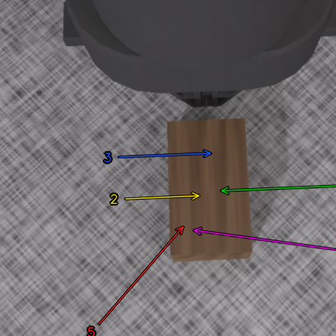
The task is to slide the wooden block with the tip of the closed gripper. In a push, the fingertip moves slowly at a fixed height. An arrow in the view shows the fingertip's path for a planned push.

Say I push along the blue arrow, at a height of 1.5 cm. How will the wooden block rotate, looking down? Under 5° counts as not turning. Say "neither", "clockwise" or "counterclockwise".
clockwise
